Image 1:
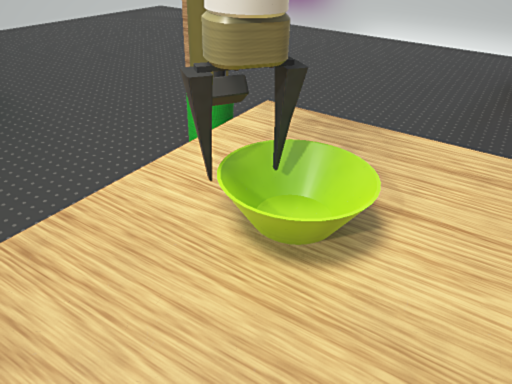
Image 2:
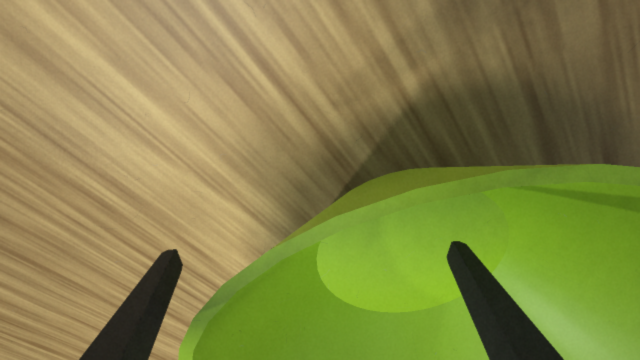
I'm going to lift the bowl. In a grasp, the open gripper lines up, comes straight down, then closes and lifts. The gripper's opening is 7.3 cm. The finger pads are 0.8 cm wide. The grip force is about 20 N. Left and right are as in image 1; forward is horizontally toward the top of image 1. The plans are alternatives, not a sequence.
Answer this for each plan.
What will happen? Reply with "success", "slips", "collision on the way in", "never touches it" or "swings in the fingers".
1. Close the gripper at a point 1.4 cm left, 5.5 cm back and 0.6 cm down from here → swings in the fingers
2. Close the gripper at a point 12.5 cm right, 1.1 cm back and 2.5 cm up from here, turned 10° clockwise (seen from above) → never touches it
